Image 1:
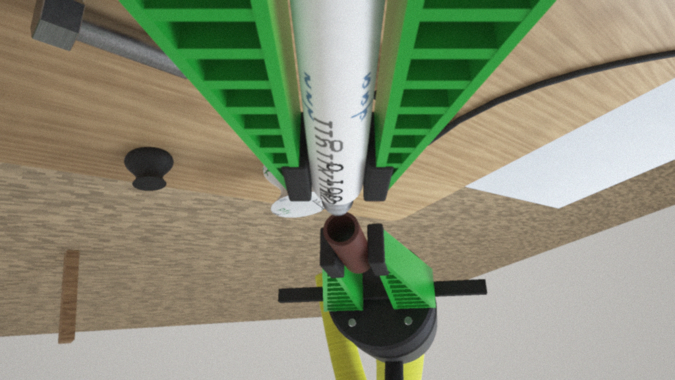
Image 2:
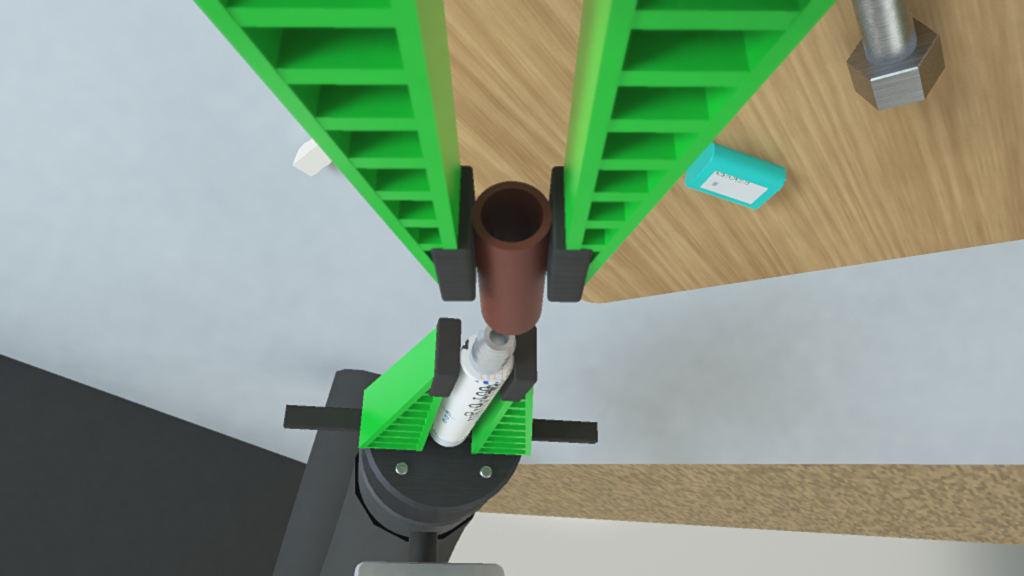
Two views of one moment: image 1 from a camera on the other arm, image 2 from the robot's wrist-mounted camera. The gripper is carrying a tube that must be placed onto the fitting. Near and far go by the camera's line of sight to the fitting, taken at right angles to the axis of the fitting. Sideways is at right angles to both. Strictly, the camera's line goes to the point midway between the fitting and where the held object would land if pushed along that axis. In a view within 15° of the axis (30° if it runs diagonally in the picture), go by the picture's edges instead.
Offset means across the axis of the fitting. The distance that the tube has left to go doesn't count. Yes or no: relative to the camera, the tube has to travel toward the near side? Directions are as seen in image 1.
No
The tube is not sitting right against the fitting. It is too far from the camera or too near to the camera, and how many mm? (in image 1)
Too near to the camera, by 0.8 mm.
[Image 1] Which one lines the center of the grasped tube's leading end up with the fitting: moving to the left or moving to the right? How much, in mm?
Left, 1.3 mm
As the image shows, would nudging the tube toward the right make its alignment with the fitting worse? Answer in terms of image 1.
Yes
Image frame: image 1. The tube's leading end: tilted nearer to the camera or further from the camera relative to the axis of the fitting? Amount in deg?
0°
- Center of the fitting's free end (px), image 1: (337, 204)
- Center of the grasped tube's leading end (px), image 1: (340, 228)
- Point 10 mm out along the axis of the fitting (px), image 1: (337, 215)
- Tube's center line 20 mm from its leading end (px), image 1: (350, 244)
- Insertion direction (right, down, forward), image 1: [0.00, -0.42, -0.91]
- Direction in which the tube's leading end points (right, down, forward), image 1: [-0.20, -0.41, -0.89]
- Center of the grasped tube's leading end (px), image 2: (511, 307)
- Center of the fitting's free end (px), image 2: (499, 336)
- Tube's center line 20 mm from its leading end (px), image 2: (511, 269)
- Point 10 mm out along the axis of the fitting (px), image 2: (507, 322)
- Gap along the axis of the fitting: 21.5 mm
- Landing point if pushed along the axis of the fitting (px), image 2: (494, 338)
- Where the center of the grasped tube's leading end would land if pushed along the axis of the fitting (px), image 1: (341, 206)
